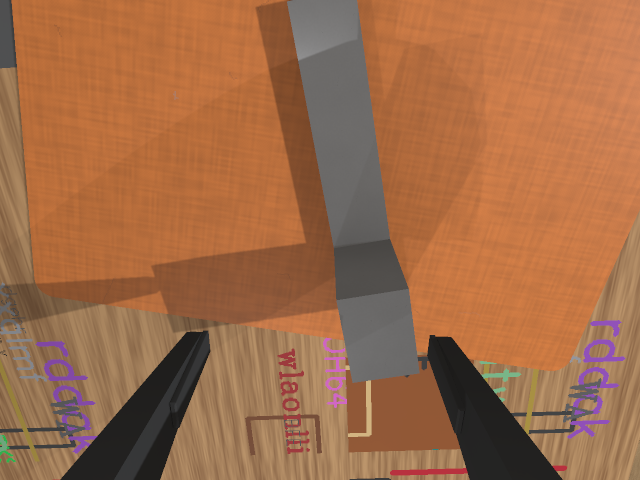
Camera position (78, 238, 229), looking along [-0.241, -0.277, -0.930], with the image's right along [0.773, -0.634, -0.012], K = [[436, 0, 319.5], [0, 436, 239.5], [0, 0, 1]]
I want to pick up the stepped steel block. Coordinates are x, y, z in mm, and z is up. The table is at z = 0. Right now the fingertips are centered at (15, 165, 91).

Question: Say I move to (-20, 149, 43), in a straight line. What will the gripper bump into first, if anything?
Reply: The stepped steel block

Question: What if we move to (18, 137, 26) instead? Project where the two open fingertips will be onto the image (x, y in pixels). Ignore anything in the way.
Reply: (280, 300) and (435, 303)

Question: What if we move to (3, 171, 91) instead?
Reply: (174, 345) and (390, 350)

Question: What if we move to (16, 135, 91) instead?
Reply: (265, 389) and (473, 393)

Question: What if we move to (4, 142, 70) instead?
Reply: (239, 358) and (424, 362)
